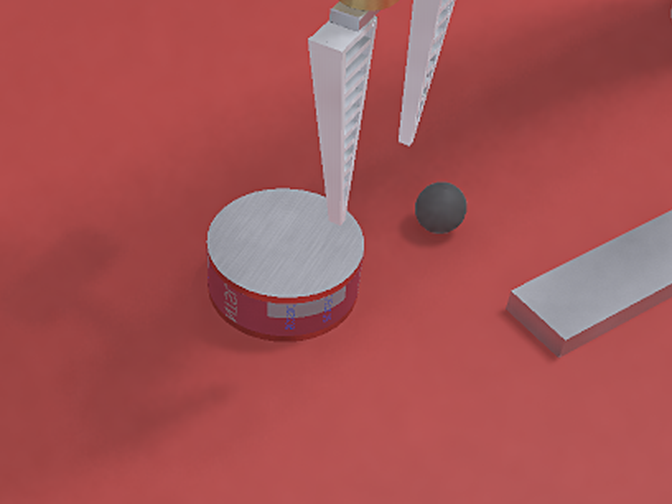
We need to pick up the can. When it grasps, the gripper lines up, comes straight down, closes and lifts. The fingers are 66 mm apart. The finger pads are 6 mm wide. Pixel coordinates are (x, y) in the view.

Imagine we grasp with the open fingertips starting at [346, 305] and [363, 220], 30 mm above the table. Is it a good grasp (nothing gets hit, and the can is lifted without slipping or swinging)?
No.
